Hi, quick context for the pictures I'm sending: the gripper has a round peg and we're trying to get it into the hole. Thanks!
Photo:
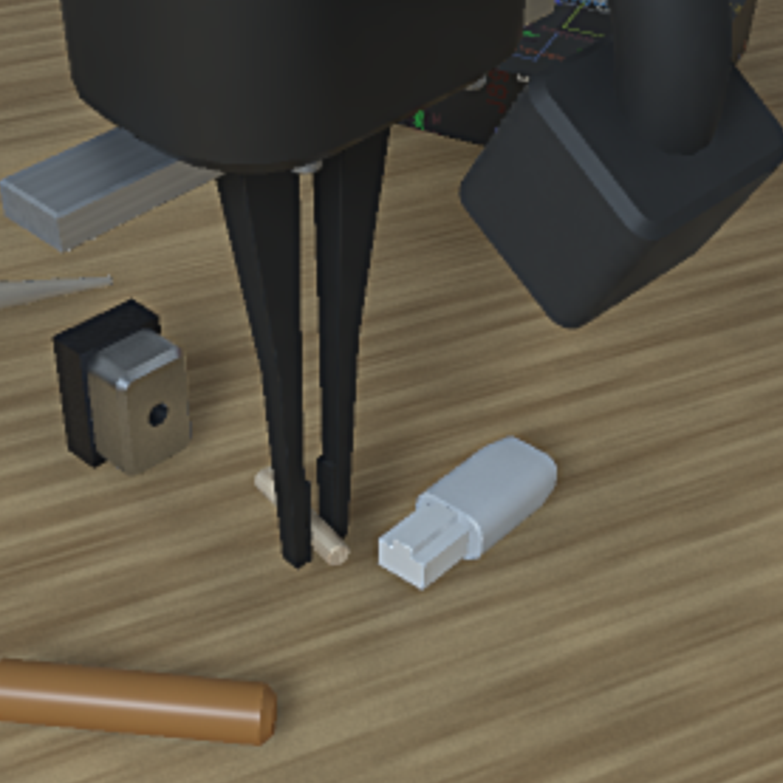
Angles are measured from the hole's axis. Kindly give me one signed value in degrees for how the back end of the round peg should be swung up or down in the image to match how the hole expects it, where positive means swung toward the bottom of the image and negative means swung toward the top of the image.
-9.4°
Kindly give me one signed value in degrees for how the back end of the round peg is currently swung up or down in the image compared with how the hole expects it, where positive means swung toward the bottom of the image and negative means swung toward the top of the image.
+9.4°
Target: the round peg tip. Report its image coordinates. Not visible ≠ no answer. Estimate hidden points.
(264, 476)
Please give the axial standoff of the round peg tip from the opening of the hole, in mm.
29.5
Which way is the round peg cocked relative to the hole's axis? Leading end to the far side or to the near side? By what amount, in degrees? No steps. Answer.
6.9° to the far side
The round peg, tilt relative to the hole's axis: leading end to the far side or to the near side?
Far side
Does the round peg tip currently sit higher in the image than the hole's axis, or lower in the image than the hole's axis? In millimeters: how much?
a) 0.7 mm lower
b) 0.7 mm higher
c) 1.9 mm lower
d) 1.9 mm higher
d
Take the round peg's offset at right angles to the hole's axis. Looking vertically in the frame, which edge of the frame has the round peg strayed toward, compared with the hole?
The top edge
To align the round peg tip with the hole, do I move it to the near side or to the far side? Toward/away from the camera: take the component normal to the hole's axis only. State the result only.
Near side
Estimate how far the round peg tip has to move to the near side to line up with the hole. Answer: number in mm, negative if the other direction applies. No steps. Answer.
1.6
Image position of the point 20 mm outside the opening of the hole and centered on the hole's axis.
(223, 459)
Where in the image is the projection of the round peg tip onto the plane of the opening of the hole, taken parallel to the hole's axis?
(167, 410)
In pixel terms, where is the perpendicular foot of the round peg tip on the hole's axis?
(255, 481)
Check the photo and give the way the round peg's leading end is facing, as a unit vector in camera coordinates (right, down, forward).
[-0.57, -0.65, 0.50]
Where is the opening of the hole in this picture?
(158, 414)
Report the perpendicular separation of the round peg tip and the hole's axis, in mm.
2.5
